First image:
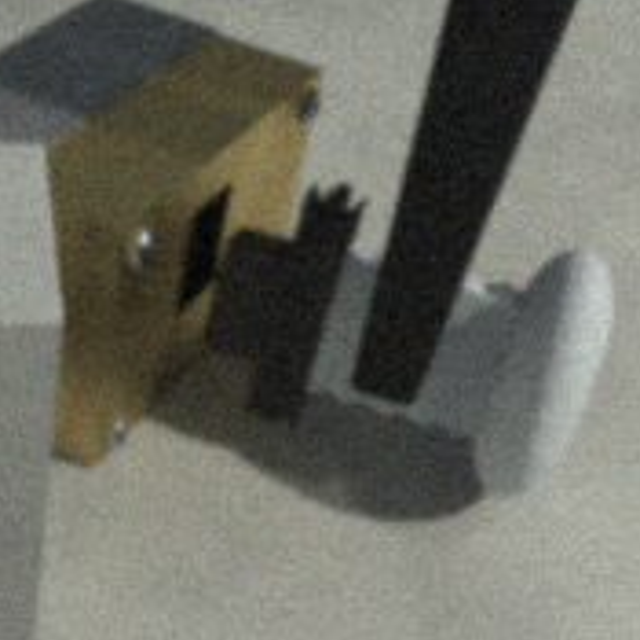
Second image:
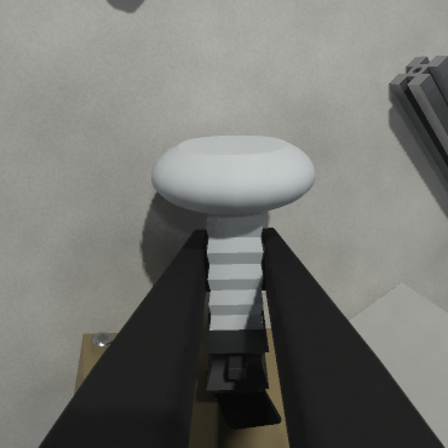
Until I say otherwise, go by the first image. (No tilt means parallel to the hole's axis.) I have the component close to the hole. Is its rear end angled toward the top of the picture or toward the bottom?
Top
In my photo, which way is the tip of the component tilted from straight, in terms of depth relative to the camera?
Toward the camera
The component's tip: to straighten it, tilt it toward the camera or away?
Away, by 11°.
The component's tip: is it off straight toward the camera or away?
Toward, by 11°.
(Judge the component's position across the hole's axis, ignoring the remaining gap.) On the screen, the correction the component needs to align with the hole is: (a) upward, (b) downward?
(a) upward
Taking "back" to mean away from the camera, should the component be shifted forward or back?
forward
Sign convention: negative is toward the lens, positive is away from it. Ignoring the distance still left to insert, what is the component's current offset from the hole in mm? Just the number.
3.5
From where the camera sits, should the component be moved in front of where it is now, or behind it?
in front
